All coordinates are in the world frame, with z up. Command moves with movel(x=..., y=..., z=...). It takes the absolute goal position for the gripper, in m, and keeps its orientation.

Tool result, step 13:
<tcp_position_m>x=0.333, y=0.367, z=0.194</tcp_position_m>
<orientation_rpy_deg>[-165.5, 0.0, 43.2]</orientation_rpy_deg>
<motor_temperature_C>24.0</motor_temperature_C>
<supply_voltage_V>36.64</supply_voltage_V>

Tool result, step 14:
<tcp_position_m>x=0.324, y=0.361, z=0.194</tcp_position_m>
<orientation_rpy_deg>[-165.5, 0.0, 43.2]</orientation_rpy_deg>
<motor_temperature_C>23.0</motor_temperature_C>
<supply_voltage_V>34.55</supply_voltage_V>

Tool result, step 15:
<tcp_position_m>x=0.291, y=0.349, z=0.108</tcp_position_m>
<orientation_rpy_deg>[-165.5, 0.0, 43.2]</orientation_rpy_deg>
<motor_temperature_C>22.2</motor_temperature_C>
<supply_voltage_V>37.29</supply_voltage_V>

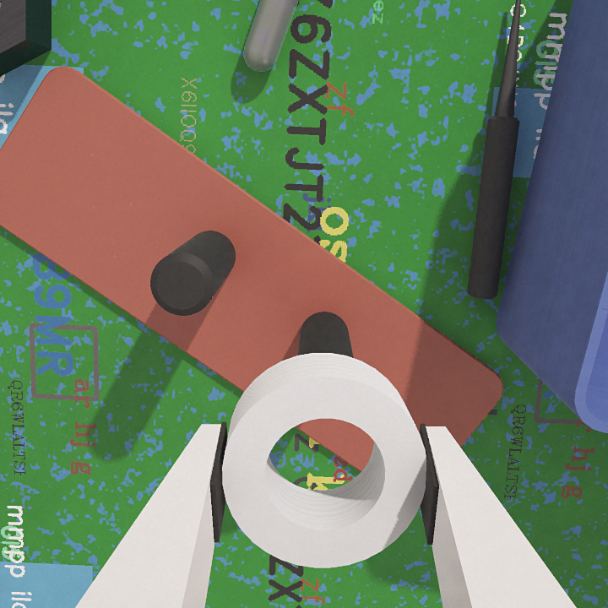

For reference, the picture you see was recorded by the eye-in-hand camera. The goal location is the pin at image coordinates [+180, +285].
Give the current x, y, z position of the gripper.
x=0.291, y=0.349, z=0.108
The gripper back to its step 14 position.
movel(x=0.324, y=0.361, z=0.194)
